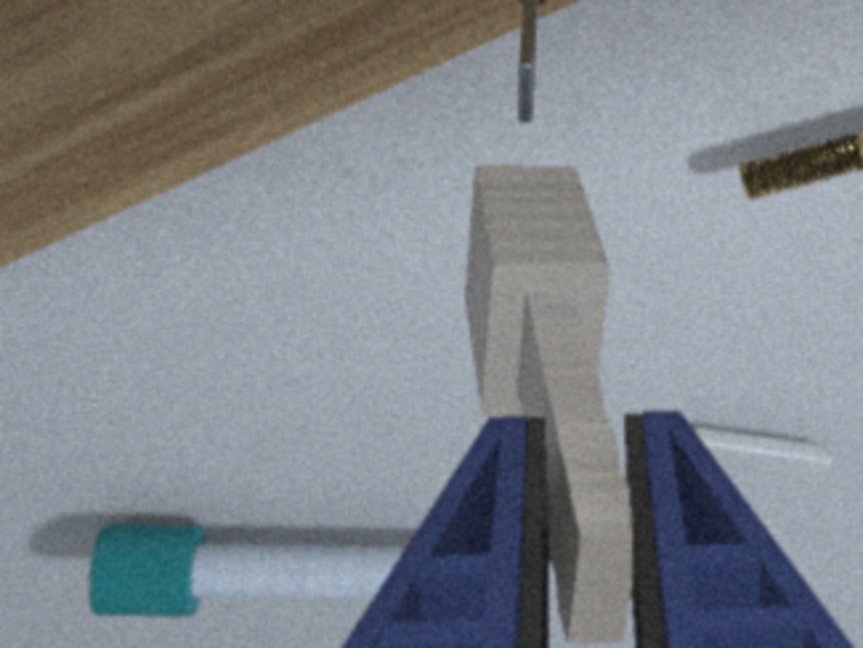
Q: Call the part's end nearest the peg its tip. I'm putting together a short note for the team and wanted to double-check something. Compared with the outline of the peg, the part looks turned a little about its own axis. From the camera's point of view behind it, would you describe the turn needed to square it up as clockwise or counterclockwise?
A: Counterclockwise
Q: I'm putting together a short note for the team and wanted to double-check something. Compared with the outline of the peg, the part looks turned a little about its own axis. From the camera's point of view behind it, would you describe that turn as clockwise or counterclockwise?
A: Clockwise
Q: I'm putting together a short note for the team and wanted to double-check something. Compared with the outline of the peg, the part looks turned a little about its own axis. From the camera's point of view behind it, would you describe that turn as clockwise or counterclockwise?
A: Clockwise
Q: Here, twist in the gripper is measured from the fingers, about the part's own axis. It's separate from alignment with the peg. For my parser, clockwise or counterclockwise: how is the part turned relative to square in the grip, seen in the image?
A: clockwise
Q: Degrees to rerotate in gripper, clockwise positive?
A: -7°
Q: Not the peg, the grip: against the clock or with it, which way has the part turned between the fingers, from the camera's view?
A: with
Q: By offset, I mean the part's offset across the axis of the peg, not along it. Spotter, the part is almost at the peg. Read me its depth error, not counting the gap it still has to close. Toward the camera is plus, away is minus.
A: -8.3 mm
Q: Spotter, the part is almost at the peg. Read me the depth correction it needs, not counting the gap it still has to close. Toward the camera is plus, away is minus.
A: +8.3 mm
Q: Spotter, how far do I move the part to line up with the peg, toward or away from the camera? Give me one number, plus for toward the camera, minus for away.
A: +8.3 mm
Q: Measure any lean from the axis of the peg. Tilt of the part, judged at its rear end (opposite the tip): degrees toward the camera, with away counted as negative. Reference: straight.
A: -3°
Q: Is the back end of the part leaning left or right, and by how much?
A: Right, 8°
